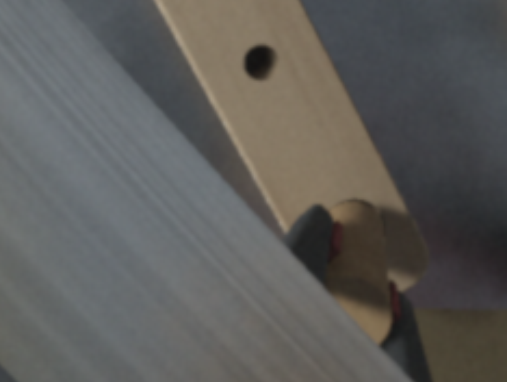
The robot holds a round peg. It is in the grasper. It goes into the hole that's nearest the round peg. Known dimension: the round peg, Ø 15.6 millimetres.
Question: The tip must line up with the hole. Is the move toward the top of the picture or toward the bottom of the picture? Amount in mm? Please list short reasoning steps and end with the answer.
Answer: Tip at [352, 232], hole at [353, 232]
Gap along the axis ≈ 3.8 mm
Pushed straight in, it lands at [349, 228]
Its miss has a component of 4.7 px toward the top of the picture
Scale that way ≈ 3.87 px/mm
Offset = 4.7 / 3.87 = 1.2 mm
Answer: Down, 1.2 mm
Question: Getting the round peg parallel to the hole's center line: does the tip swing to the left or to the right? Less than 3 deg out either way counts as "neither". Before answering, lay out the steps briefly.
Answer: Tip at [352, 232]
50 mm back along its center line: [349, 305]
If it were straight, that would be at [418, 302]
The difference has a component of 67.1 px to the left
At about 5.09 px/mm, that's 67.1 / 5.09 = 13.2 mm
Its tail end leans asin(13.2 / 50) = 15° that way, so its tip points to the right
Answer: Left
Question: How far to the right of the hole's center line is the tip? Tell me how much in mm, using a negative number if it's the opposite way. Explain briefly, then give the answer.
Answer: Tip at [352, 232], hole at [353, 232]
Gap along the axis ≈ 3.8 mm
Pushed straight in, it lands at [349, 228]
Its miss has a component of 4.1 px to the left
Scale that way ≈ 3.9 px/mm
Offset = 4.1 / 3.9 = 1.1 mm
Answer: -1.1
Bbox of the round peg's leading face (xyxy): [321, 201, 384, 262]
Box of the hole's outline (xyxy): [319, 199, 386, 265]
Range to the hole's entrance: 21.1 cm
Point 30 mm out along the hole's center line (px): [387, 269]
